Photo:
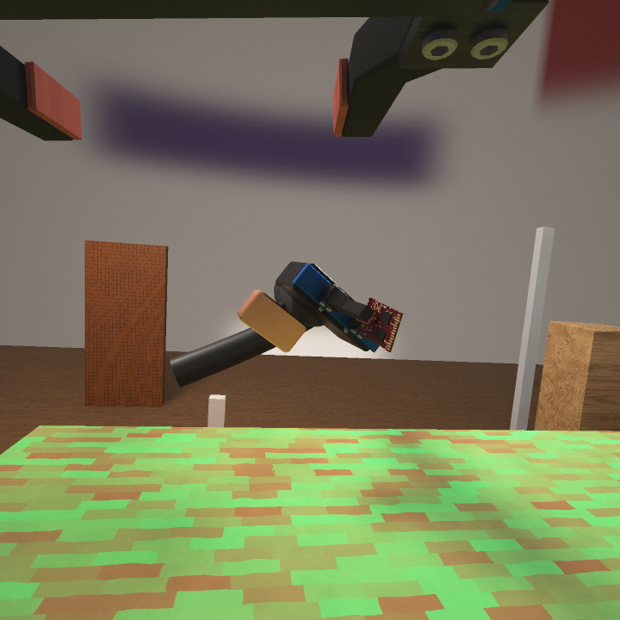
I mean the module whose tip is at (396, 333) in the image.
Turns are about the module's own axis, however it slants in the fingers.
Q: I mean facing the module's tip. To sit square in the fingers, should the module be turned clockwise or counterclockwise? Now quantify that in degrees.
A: clockwise, 28 deg
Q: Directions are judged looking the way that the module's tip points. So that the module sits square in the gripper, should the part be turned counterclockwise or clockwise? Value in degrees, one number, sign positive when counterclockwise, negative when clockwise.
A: 28
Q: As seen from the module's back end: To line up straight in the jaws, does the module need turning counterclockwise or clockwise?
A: counterclockwise
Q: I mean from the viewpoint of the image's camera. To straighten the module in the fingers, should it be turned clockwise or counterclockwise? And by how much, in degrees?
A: clockwise, 28 deg
